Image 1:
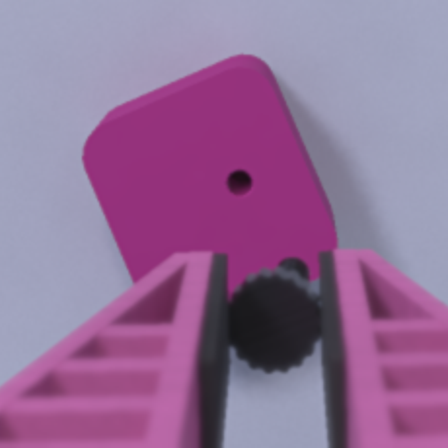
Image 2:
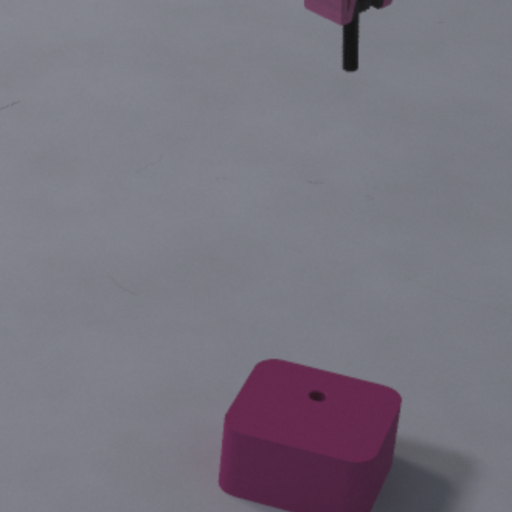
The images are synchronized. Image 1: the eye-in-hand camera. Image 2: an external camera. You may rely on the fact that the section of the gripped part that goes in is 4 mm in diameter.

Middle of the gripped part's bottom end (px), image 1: (293, 273)
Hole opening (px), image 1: (239, 183)
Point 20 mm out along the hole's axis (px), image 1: (235, 209)
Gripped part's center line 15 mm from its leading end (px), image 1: (278, 309)
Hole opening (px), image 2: (318, 395)
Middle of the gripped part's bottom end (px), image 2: (350, 68)
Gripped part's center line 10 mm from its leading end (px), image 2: (350, 32)
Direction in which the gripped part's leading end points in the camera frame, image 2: [0.03, 0.82, 0.58]
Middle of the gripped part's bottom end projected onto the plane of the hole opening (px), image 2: (313, 368)
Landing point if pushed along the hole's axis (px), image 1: (289, 133)

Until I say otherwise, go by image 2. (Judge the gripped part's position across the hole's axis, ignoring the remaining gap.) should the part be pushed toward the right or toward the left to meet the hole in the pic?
toward the right

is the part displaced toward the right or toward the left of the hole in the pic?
toward the left

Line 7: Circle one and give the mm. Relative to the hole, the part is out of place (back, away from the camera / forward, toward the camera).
Back, away from the camera, 12.4 mm

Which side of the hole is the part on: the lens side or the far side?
the far side

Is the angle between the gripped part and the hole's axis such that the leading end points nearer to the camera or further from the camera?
Further

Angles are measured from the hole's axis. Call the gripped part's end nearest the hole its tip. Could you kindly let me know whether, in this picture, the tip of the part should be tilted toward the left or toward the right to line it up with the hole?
The tip should be tilted toward the left.

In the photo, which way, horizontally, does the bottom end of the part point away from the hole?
Right

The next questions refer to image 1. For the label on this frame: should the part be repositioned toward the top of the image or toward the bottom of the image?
Bottom

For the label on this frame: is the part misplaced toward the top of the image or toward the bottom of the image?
Top
